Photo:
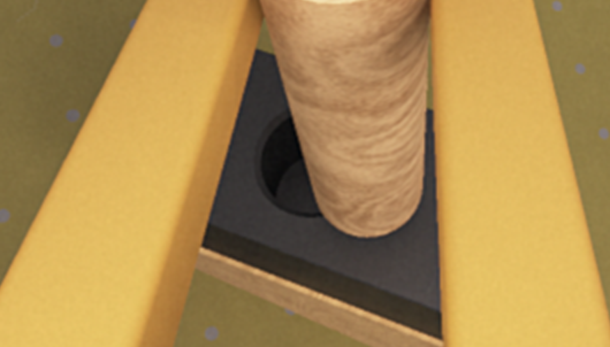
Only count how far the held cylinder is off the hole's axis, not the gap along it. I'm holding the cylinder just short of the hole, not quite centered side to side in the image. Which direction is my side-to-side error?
Rightward.
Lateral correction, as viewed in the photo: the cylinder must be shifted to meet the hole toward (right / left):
Left
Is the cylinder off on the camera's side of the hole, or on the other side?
the camera's side
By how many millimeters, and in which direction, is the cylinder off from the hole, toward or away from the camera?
10.2 mm toward the camera
